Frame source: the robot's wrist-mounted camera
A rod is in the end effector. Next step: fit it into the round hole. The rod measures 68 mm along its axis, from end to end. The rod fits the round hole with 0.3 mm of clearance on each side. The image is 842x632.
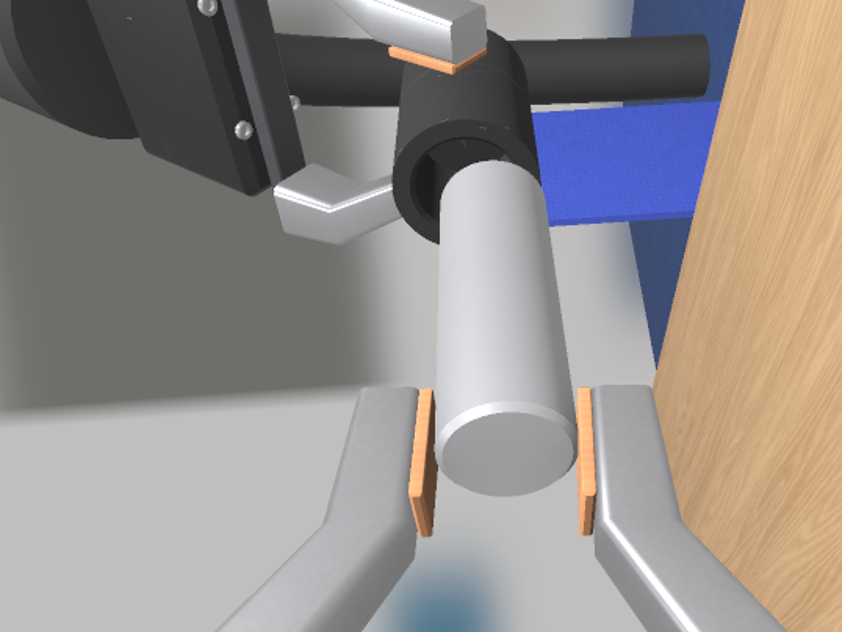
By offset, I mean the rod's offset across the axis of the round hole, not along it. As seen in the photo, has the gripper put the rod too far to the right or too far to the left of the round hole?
It has put it too far to the right.
